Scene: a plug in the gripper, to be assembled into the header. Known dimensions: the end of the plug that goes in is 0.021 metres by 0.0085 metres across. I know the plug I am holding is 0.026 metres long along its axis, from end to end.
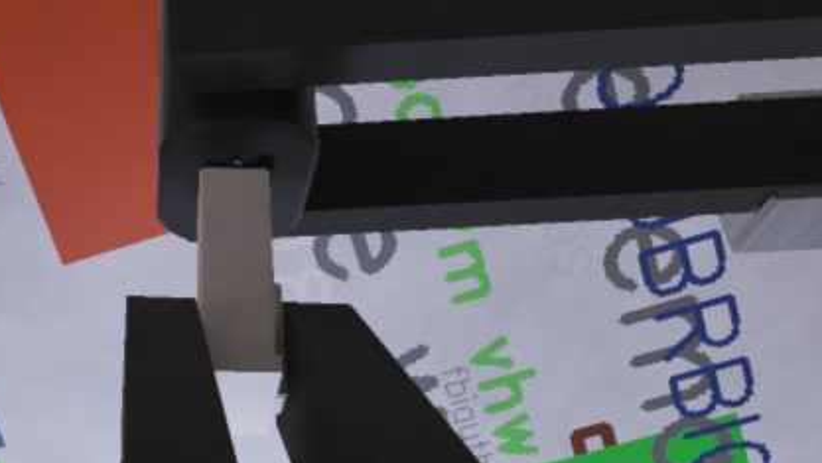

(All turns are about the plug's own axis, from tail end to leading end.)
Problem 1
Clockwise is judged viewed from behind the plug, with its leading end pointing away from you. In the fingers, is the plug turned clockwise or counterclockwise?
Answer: counterclockwise
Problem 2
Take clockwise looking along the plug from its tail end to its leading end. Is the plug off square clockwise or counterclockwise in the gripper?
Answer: counterclockwise
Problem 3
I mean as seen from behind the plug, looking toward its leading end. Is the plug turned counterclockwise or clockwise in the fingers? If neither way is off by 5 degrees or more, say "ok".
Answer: ok
